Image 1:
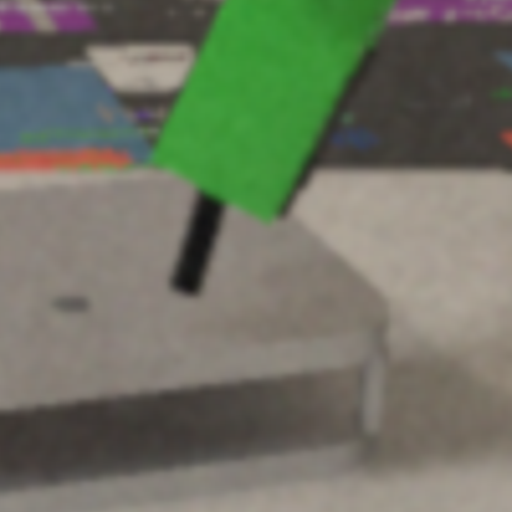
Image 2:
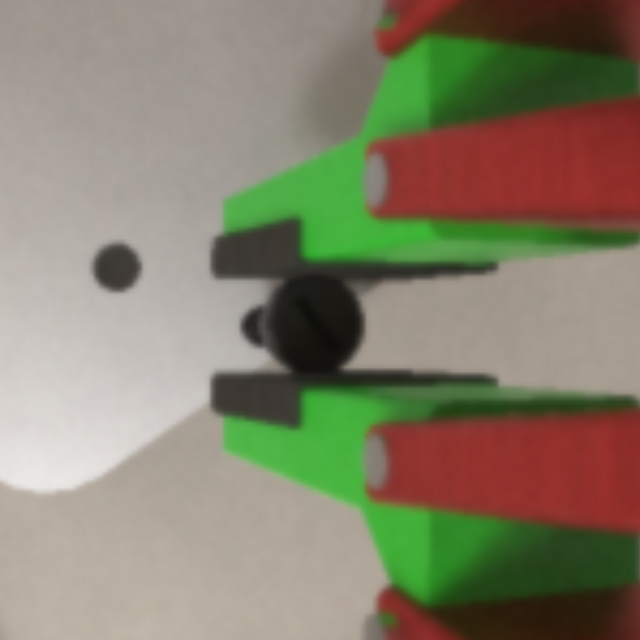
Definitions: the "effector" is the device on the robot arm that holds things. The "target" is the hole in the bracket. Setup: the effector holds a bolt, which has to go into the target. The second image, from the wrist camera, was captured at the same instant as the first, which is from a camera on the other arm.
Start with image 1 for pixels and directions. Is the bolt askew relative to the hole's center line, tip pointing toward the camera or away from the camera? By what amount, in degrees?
Toward, 1 deg

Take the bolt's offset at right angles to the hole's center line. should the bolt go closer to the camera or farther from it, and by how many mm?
farther from the camera, 13.4 mm

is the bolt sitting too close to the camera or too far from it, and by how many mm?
too close to the camera, 13.4 mm

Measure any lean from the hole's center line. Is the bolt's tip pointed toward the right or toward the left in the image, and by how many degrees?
Toward the left, 13°
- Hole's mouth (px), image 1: (73, 304)
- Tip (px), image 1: (184, 289)
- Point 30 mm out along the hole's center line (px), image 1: (77, 143)
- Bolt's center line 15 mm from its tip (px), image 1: (208, 208)
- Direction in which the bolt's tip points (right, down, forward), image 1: [-0.27, 0.91, 0.33]
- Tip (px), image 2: (260, 326)
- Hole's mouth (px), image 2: (116, 267)
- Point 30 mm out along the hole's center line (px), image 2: (80, 272)
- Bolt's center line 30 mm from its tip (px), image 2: (306, 325)
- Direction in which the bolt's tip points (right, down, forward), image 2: [-0.21, 0.00, 0.98]
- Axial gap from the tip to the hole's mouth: 9.5 mm
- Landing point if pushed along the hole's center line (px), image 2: (263, 322)
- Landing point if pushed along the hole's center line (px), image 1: (181, 340)

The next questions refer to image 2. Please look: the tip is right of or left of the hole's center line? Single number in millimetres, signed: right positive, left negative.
21.8

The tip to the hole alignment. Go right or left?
Left
